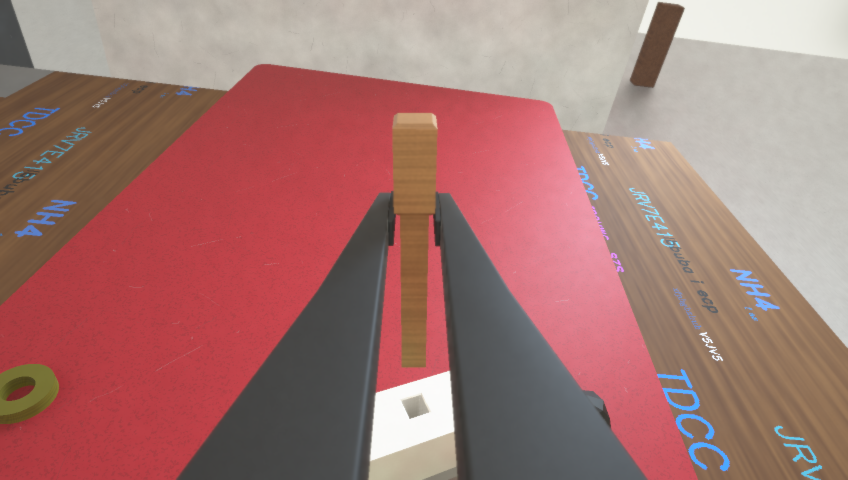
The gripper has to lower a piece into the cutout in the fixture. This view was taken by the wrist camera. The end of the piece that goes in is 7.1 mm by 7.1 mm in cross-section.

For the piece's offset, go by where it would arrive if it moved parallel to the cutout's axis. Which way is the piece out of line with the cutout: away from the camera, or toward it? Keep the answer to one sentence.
It is out of line toward the camera.
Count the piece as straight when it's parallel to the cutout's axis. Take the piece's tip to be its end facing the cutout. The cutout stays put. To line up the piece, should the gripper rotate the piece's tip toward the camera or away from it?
Rotate the tip 5° away from the camera.
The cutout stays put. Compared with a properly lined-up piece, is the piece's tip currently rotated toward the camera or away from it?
The tip is rotated 5° toward the camera.
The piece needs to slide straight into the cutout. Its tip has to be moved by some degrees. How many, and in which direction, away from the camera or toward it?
5 degrees, away from the camera.
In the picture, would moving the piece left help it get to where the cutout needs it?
No
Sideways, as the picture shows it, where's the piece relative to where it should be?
Too far left
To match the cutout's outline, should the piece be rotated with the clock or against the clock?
against
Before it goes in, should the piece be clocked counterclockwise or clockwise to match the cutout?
counterclockwise
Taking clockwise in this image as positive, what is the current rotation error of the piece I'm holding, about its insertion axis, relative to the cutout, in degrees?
+24°
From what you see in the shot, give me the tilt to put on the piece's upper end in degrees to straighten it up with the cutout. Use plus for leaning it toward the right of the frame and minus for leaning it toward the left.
6°
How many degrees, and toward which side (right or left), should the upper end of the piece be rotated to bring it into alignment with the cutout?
6° to the right
